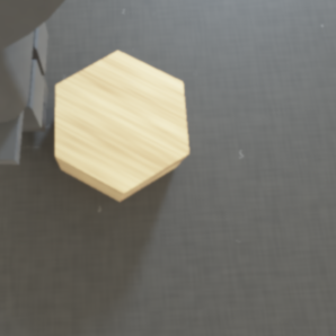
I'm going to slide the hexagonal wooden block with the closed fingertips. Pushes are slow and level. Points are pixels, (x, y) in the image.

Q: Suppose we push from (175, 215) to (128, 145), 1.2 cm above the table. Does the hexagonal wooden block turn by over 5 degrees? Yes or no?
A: No

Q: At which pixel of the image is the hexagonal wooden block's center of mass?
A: (118, 128)
